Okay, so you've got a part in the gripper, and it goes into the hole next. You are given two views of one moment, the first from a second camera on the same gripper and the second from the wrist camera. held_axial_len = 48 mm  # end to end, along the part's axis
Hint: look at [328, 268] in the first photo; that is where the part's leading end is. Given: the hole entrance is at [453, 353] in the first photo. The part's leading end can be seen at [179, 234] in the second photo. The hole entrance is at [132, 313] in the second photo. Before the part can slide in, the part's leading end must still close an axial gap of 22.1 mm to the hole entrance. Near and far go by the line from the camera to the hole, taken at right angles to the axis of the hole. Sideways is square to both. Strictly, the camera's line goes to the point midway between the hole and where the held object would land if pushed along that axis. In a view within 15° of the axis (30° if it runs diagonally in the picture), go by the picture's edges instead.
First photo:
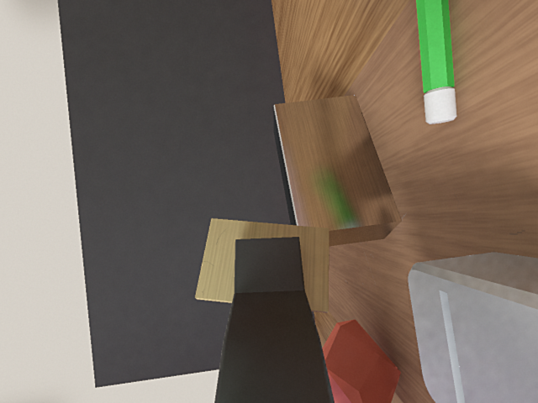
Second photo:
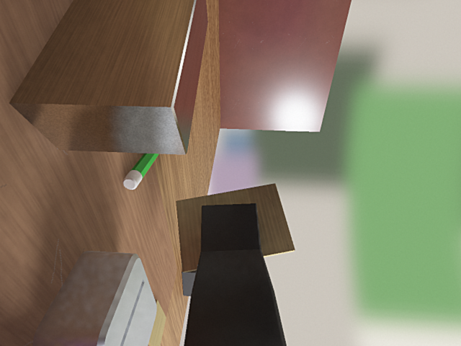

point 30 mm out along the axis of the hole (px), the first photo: [341, 370]
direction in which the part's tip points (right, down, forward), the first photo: [0.99, 0.08, -0.08]
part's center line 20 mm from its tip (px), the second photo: [223, 226]
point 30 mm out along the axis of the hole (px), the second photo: [195, 317]
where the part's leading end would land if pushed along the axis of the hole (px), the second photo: [130, 232]
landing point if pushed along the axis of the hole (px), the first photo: [385, 260]

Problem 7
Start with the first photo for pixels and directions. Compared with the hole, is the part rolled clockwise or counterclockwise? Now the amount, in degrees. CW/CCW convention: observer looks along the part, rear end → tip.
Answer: 25 deg counterclockwise

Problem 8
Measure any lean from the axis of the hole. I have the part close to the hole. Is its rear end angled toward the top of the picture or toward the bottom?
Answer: Top

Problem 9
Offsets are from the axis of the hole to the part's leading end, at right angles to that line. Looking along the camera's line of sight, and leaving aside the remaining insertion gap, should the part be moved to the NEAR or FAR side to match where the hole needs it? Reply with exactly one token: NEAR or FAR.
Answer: NEAR

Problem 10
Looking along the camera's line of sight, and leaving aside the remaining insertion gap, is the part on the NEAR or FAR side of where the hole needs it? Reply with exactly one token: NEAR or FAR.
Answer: FAR

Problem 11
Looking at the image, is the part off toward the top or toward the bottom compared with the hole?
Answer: It's off toward the top of the image.

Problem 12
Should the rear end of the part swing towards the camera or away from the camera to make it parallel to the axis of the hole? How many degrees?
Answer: 2 deg towards

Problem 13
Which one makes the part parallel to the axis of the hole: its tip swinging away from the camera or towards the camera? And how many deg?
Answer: 2 deg away
